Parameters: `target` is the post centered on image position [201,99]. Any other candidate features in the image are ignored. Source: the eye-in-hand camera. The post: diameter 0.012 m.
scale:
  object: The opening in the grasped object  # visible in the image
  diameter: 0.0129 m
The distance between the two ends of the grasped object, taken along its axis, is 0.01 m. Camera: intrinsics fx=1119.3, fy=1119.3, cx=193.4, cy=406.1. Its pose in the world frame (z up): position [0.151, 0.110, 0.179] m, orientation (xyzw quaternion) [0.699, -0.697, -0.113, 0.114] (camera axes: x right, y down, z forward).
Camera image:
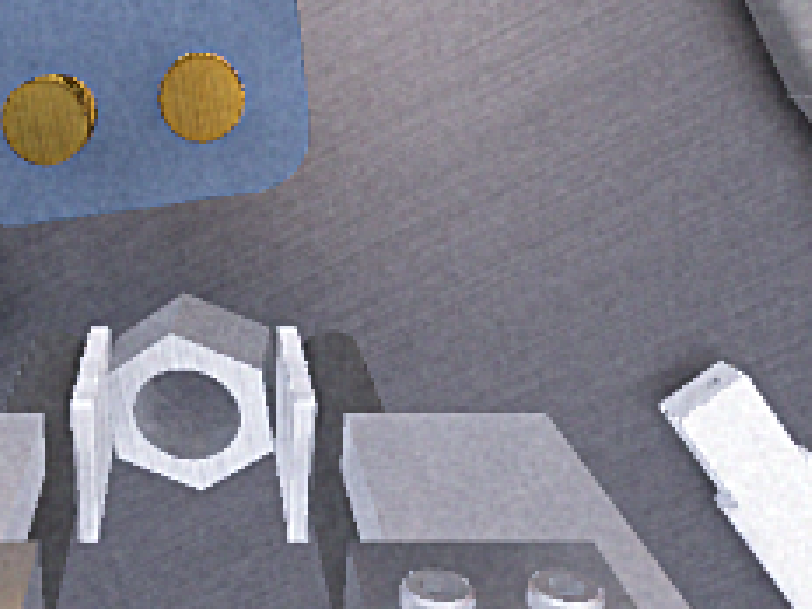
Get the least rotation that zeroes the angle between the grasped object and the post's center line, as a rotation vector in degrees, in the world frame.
[9, 15, 0]
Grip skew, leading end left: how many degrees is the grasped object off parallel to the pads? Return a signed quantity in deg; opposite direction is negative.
-9
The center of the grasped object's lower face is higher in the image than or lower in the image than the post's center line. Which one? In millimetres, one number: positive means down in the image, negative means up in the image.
+31.6
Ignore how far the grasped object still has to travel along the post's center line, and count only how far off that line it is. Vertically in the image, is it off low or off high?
Low
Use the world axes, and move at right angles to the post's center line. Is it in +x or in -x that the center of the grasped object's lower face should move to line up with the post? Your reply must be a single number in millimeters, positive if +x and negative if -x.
+31.6
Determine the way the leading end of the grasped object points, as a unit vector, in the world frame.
[0.26, -0.15, -0.95]
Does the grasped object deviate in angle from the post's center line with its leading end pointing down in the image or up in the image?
up
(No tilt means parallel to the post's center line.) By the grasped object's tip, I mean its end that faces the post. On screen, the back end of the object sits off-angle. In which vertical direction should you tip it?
Up
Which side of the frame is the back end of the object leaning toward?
Left
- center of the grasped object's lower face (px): (199, 370)
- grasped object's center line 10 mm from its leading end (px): (187, 414)
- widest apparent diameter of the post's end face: 88 px
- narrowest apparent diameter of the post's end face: 84 px
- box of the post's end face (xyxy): [159, 54, 244, 142]
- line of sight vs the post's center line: 3 deg
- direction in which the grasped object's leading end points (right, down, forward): [0.15, -0.55, 0.82]
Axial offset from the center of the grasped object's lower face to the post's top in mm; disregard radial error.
Can't tell exactly when looking along the axis: roughly 8 to 25 mm. A look from the side would settle it.
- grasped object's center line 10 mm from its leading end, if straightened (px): (200, 394)
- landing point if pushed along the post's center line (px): (199, 326)
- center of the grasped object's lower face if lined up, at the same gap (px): (203, 110)
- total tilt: 18 deg
